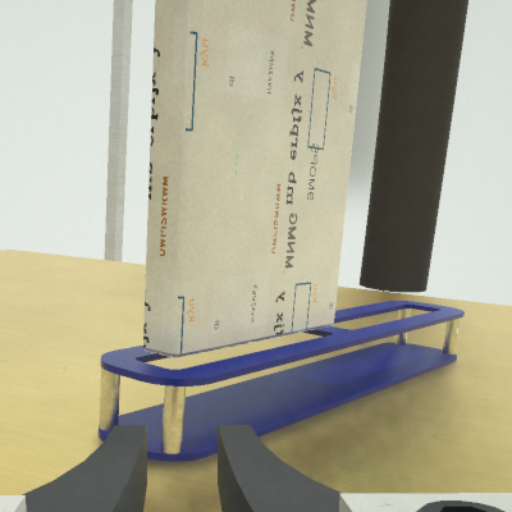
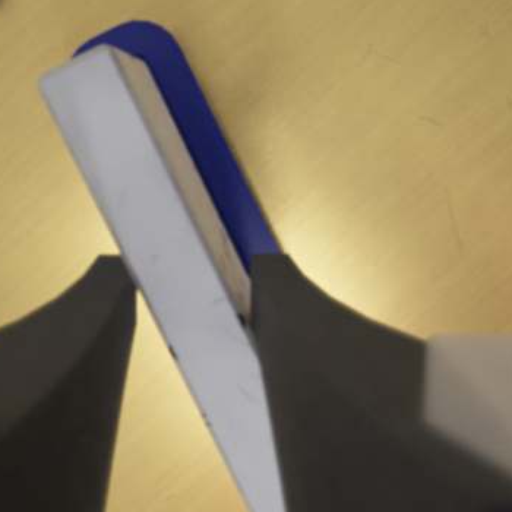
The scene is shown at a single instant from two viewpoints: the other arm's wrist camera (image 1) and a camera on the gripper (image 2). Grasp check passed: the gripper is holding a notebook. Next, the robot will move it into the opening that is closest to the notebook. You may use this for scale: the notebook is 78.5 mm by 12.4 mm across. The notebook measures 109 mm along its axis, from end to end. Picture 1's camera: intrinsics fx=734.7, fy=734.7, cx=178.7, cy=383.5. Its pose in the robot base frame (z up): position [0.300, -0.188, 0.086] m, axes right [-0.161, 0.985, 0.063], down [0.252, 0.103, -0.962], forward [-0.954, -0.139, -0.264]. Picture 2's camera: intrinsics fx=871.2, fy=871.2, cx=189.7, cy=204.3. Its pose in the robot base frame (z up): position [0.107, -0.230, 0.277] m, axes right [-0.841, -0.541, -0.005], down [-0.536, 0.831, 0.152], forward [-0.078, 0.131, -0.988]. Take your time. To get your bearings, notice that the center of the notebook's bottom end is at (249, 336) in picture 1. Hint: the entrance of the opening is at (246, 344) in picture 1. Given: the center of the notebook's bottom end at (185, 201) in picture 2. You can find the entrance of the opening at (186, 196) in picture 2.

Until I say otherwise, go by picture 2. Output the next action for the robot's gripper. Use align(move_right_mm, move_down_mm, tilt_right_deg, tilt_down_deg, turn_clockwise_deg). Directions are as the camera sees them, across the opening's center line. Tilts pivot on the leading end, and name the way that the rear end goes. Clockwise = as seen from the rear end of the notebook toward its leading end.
align(0.0, -0.8, -1, 1, -1)

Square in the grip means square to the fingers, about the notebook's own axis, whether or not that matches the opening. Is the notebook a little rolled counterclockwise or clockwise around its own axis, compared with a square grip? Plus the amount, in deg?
Counterclockwise, 25.2°

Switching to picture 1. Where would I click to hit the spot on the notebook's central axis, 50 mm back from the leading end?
(262, 156)

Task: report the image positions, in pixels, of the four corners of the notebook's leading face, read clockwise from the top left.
(143, 351), (304, 321), (332, 325), (174, 358)

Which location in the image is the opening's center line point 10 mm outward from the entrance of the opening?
(249, 310)

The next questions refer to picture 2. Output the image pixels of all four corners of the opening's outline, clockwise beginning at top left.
(94, 74), (144, 49), (274, 314), (226, 337)

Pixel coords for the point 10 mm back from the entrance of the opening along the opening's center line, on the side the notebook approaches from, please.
(185, 202)

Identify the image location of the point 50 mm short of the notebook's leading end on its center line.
(187, 233)

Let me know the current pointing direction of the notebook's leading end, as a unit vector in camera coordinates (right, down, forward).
[-0.01, -0.14, 0.99]

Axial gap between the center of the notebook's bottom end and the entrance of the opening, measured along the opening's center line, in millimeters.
2 mm

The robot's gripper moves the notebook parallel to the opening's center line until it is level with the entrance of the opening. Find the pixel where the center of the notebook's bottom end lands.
(185, 199)

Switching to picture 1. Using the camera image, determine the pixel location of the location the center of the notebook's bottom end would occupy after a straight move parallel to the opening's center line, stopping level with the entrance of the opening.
(248, 344)
